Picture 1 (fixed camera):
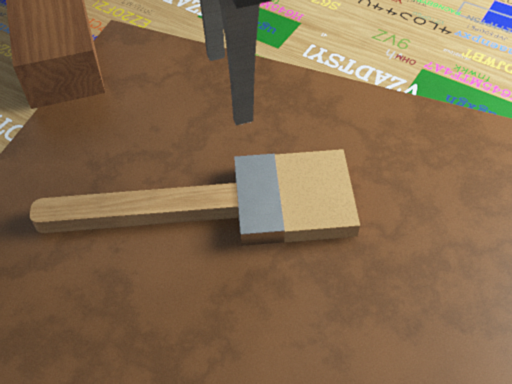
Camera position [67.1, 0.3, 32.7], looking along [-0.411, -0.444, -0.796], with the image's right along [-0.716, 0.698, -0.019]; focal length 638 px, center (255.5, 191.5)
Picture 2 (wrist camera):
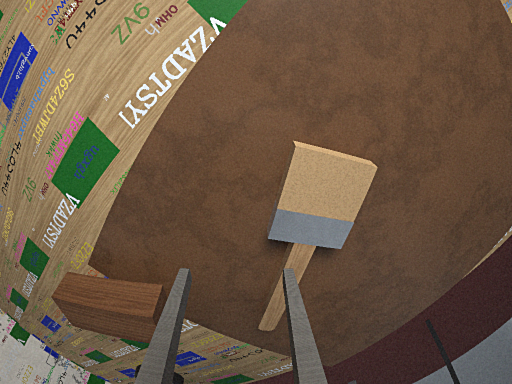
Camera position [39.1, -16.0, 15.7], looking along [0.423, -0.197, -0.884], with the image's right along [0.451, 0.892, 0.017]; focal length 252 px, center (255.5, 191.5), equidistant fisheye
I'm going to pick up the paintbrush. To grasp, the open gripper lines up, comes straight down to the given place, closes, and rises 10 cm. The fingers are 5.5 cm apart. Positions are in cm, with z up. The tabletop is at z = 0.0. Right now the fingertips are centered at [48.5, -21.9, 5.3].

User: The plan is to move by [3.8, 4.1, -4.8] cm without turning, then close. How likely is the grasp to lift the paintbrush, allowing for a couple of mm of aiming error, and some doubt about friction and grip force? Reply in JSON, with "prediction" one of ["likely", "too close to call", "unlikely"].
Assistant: {"prediction": "too close to call"}
